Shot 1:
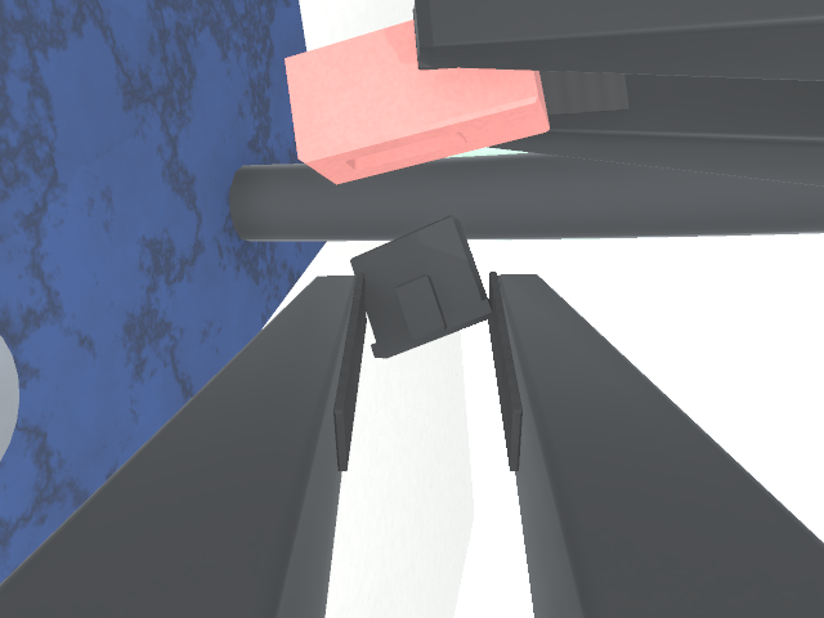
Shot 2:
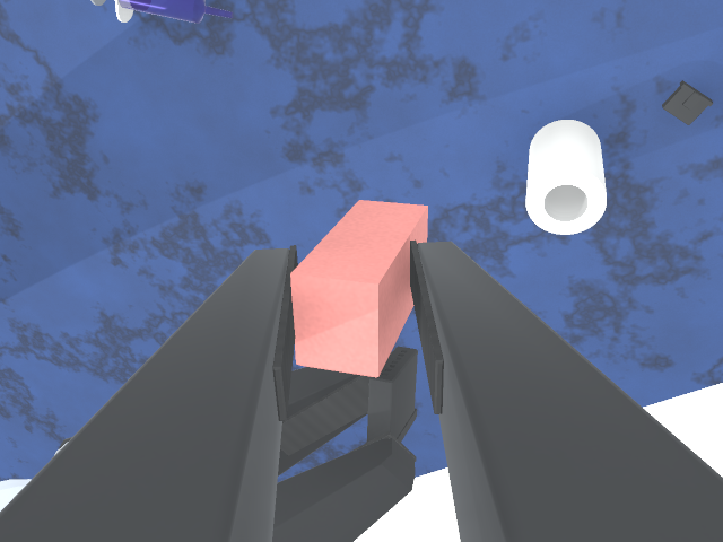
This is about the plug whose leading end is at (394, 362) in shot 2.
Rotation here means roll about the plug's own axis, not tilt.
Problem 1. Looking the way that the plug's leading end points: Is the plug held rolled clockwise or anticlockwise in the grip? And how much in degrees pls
Anticlockwise, 20°
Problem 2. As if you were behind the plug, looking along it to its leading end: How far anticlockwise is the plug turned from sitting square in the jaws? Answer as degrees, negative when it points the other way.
20
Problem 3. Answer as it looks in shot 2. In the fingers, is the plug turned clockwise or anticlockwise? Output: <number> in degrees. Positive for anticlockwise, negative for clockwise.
-20
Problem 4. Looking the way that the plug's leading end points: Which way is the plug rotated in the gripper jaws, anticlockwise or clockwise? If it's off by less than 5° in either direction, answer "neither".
Anticlockwise
